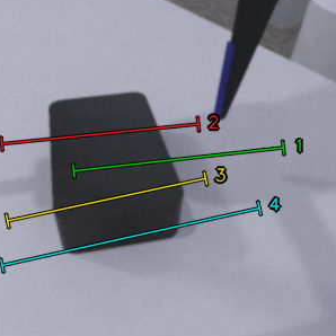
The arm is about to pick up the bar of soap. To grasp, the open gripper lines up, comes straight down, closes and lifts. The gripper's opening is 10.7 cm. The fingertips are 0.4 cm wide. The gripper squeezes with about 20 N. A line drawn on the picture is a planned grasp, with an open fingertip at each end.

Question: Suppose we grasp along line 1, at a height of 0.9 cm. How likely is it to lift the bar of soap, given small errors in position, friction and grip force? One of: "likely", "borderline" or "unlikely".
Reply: unlikely
